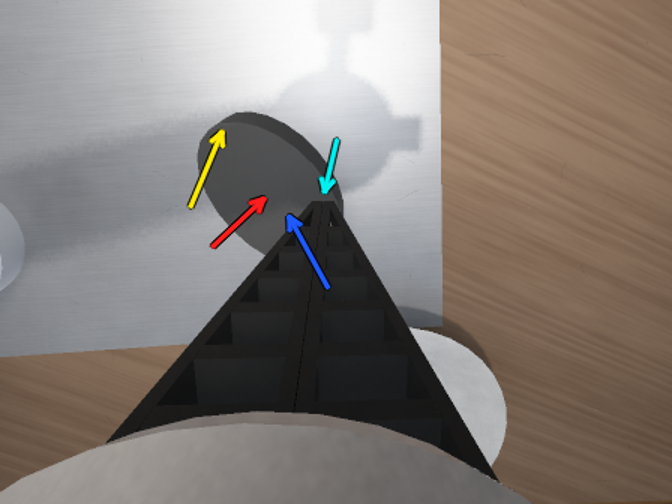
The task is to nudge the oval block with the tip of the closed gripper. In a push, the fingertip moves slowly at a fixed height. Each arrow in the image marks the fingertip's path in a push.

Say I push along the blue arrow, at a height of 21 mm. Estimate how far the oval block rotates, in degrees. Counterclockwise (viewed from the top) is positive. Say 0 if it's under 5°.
0

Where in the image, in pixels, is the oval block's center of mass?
(276, 188)

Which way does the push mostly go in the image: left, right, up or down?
up

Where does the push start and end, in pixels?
From (327, 287) to (289, 216)
